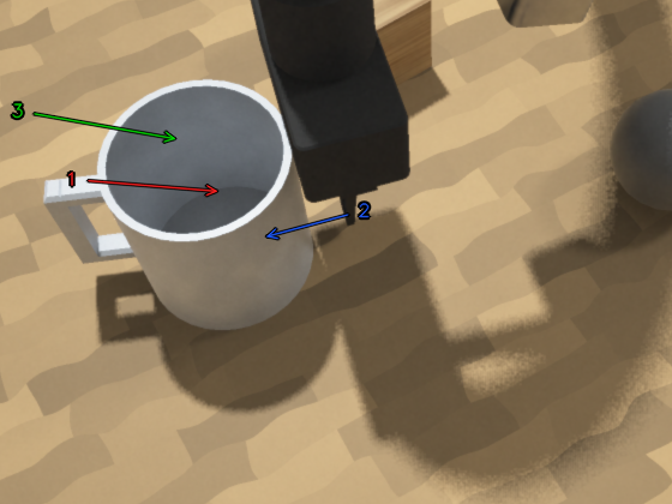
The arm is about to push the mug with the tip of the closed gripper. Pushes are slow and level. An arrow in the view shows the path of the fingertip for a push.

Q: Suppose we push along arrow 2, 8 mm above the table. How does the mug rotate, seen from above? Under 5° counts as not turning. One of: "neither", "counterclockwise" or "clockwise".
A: neither
